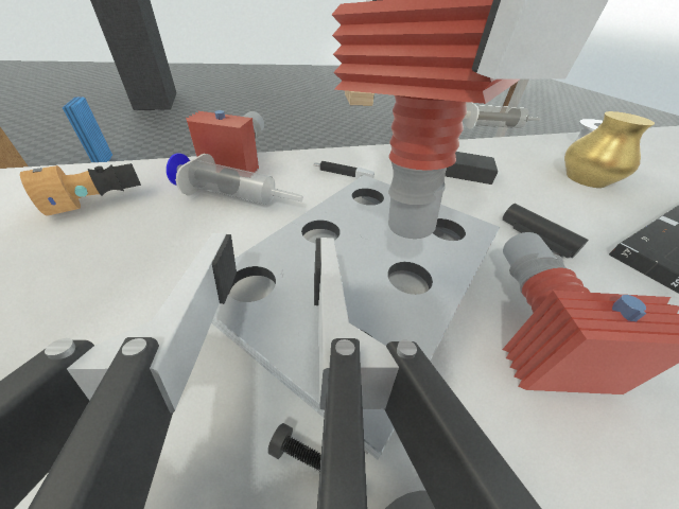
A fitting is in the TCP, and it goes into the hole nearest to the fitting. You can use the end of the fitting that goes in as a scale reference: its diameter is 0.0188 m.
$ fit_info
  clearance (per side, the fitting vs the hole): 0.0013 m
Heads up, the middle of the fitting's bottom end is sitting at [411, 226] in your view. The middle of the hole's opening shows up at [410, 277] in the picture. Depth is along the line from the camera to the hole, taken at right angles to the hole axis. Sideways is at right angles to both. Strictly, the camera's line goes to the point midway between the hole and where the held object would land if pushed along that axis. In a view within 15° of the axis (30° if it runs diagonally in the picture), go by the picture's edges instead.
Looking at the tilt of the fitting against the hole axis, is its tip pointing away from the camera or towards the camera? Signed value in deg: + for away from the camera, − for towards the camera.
-1.7
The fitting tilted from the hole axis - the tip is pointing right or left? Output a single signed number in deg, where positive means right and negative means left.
6.2
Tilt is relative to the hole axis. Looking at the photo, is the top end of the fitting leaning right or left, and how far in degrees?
Left, 6.2°
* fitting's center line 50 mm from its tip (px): [432, 85]
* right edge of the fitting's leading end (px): [433, 230]
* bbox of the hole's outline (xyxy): [387, 261, 432, 294]
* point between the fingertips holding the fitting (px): [437, 50]
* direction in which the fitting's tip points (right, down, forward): [0.03, 0.78, 0.62]
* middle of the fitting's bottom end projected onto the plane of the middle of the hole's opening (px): [397, 276]
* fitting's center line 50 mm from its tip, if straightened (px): [450, 88]
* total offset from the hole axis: 6 mm
